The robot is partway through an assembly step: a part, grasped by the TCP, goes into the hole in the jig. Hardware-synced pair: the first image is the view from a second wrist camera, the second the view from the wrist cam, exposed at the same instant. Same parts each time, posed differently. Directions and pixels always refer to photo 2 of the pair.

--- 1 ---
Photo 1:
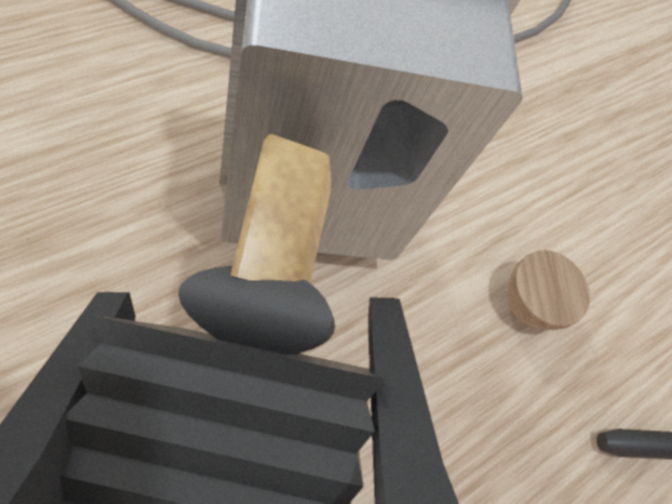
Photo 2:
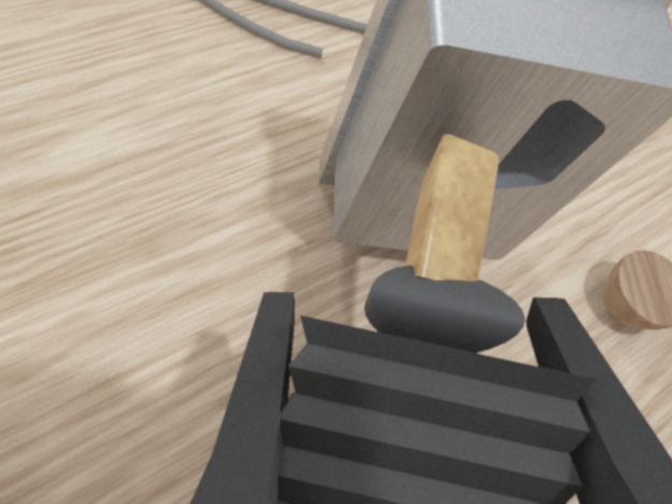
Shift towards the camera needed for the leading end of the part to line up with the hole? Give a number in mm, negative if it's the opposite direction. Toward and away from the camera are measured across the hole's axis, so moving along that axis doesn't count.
-13
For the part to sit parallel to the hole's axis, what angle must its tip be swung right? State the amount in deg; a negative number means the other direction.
-15
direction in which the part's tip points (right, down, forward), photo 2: [0.21, -0.96, 0.17]

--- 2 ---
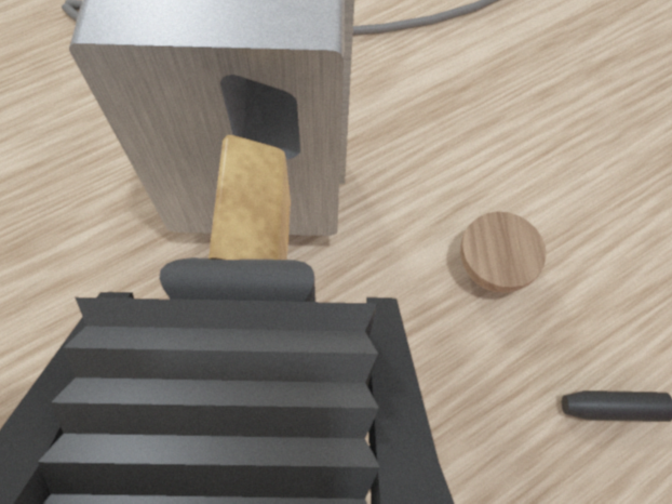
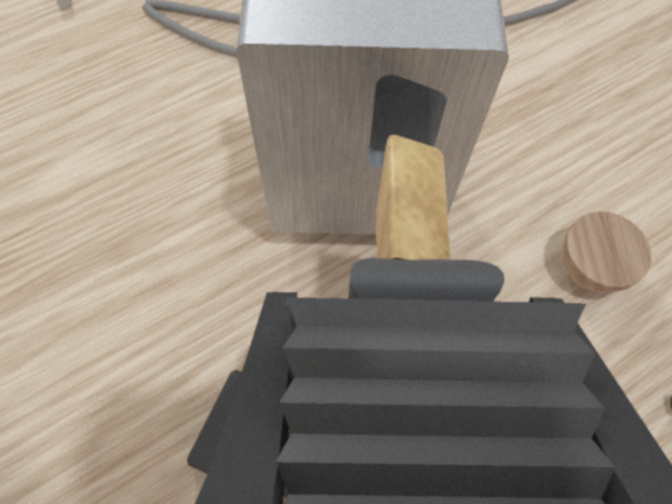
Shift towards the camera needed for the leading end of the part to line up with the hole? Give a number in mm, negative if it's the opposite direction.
0
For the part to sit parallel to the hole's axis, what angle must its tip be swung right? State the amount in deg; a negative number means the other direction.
0
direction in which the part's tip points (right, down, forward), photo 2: [0.01, -0.90, 0.43]

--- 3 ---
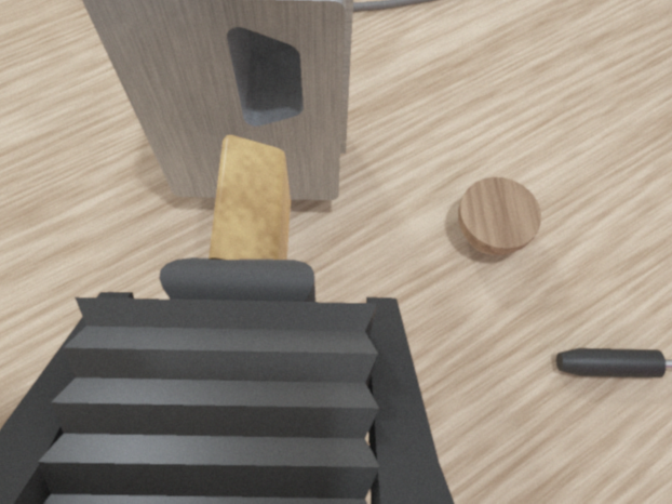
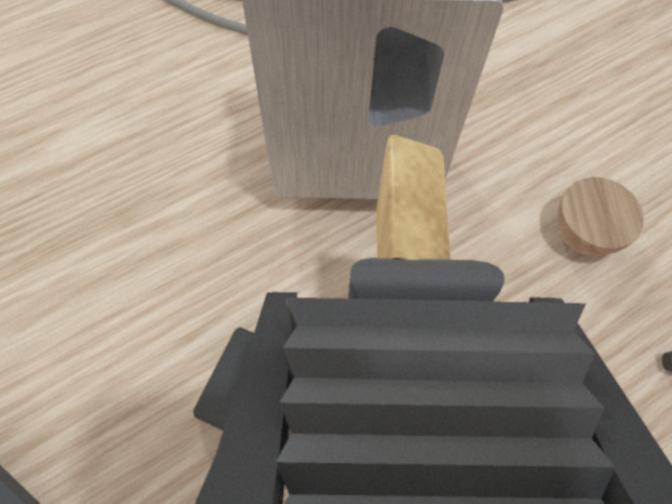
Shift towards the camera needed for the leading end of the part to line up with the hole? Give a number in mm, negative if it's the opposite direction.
0
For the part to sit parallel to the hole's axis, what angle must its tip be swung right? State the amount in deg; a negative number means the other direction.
0
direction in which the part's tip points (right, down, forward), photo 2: [0.01, -0.90, 0.43]
